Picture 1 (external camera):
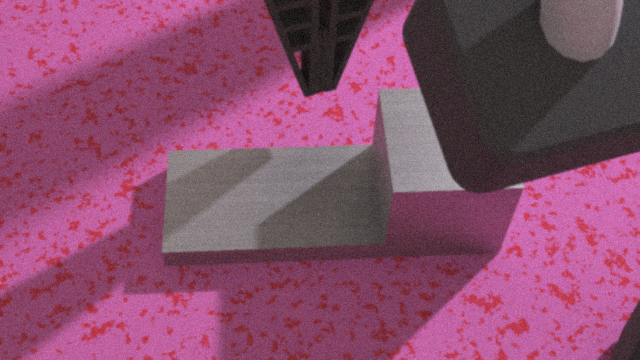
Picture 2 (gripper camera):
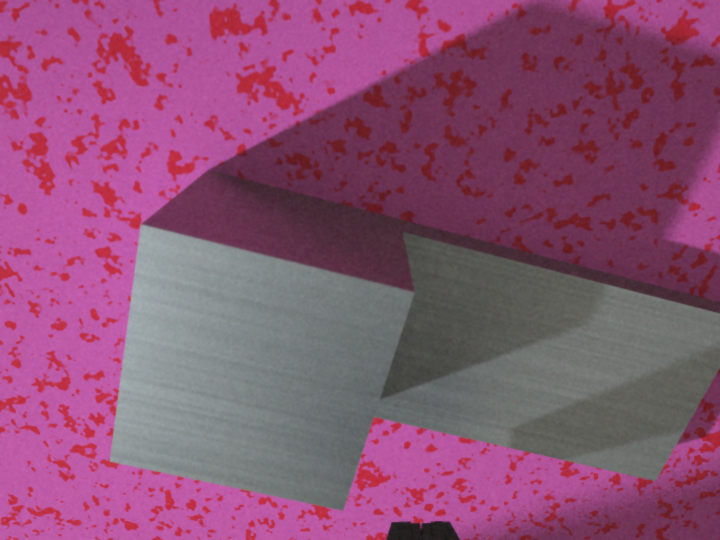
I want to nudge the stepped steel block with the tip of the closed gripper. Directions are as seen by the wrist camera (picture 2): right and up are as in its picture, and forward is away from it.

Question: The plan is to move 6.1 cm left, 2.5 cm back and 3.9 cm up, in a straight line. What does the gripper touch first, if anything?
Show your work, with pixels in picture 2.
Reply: Path of the gripper's tip: (420, 537) to (81, 376)
Height above the table: 2.6 cm to 3.5 cm
After 2.7 cm, a finger hits the stepped steel block at (343, 509).
Answer: The stepped steel block
